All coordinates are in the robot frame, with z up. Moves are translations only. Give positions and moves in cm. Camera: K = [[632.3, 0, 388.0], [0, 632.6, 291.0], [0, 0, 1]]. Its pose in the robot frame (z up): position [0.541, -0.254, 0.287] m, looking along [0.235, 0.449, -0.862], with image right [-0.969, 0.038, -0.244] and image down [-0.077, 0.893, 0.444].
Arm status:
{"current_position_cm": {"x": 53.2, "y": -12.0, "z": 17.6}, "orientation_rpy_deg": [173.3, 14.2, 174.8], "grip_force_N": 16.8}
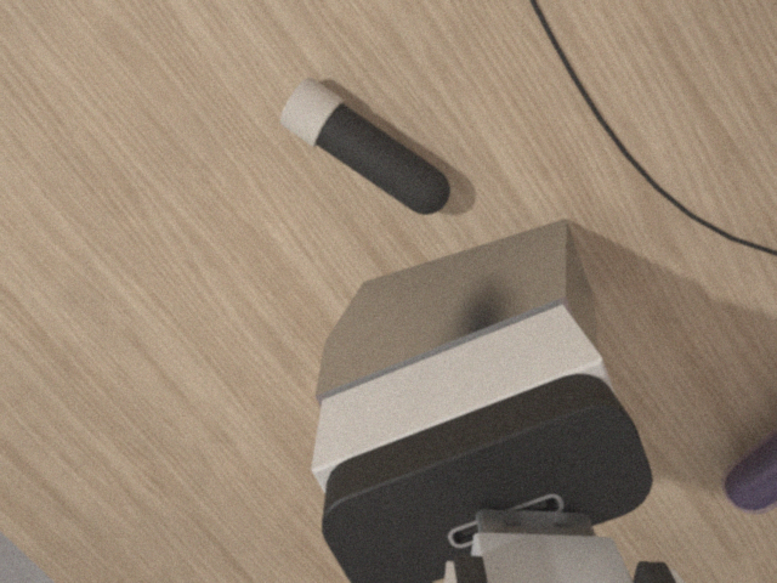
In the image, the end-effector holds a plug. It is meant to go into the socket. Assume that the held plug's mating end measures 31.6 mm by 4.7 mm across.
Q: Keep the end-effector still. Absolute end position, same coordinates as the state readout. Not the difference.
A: {"x": 53.2, "y": -12.0, "z": 17.6}
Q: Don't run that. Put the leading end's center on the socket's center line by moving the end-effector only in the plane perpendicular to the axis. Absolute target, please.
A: {"x": 53.9, "y": -11.7, "z": 17.8}
